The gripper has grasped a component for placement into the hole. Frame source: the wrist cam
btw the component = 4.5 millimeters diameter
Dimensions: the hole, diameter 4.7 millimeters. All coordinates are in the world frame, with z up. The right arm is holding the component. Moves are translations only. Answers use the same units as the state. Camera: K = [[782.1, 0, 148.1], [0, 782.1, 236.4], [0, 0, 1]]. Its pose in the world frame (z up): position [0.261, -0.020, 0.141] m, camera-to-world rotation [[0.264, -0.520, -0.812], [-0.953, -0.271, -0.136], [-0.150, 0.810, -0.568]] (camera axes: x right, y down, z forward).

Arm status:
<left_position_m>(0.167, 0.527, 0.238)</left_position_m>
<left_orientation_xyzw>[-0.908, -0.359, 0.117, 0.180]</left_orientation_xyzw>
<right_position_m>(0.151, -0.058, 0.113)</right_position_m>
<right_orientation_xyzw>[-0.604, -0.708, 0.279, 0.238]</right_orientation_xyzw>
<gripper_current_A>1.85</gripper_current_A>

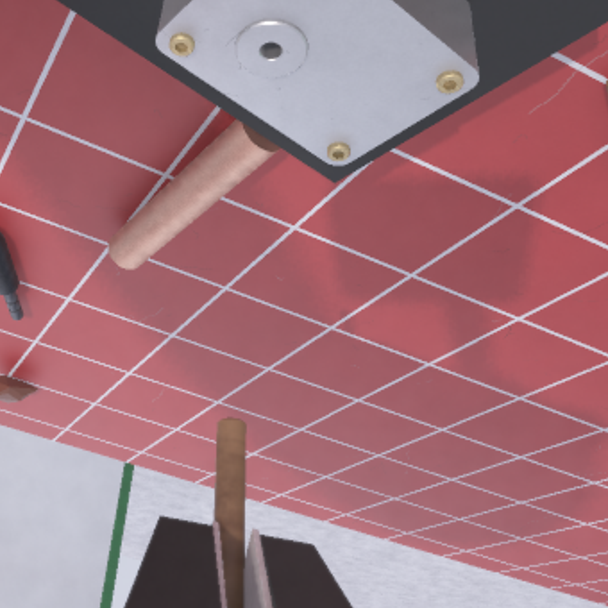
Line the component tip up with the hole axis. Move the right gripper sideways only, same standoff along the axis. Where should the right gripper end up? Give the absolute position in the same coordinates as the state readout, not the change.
(0.149, -0.060, 0.113)
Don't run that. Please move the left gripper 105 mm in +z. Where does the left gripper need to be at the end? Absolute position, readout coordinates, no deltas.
(0.167, 0.527, 0.343)
